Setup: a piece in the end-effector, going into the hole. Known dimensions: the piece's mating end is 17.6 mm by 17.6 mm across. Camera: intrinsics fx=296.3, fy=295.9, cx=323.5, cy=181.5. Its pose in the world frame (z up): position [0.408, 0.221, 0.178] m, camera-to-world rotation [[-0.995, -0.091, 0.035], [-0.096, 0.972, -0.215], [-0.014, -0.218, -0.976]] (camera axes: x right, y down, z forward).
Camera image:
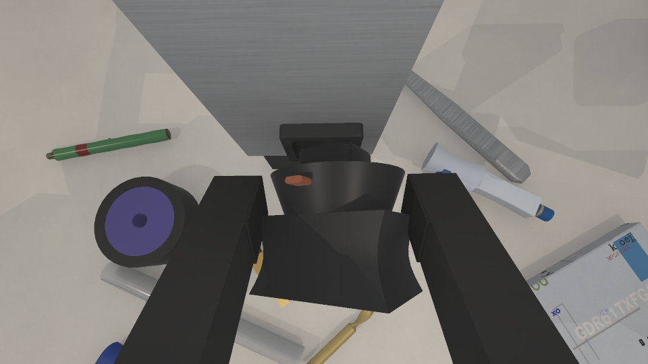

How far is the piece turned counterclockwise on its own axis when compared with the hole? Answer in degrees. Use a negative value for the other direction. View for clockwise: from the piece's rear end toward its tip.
31

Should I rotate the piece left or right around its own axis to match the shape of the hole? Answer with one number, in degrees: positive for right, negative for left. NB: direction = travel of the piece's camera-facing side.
31

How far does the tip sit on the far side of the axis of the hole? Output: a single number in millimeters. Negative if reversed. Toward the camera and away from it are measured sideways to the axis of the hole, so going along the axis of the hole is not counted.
-0.6

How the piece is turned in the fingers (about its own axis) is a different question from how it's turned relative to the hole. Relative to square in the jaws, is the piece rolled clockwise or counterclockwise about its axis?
counterclockwise

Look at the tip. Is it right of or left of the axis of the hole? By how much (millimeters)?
right, 4.4 mm

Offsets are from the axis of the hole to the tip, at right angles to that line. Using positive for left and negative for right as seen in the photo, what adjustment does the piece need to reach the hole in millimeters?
+4.4 mm

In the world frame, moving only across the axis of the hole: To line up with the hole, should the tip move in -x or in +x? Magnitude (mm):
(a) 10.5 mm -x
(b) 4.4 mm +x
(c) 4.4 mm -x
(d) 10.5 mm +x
b

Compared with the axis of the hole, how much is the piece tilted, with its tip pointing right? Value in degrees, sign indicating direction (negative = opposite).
0

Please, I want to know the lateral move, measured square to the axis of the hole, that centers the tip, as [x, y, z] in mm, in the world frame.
[4.4, 0.5, -0.6]

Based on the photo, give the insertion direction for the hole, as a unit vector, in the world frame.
[0.11, -0.99, 0.00]

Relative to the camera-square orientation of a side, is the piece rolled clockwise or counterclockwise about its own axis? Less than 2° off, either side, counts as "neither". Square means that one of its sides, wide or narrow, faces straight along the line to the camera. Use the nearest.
counterclockwise

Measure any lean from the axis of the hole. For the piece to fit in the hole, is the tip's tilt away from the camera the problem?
No

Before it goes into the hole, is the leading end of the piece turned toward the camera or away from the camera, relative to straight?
toward

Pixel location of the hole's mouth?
(322, 150)

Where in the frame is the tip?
(336, 151)

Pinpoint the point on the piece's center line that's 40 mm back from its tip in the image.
(337, 283)

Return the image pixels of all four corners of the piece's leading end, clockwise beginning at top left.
(299, 149), (347, 140), (370, 153), (327, 160)

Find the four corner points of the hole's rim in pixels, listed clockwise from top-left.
(290, 141), (352, 140), (348, 158), (296, 159)

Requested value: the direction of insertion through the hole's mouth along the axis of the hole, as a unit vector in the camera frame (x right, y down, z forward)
[-0.01, -0.98, 0.22]

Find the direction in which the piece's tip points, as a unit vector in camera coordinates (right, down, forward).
[0.00, -0.98, 0.18]

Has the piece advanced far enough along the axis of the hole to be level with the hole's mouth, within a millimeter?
yes

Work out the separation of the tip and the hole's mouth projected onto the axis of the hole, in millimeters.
0.6 mm

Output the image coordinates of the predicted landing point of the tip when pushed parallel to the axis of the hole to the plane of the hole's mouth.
(336, 149)
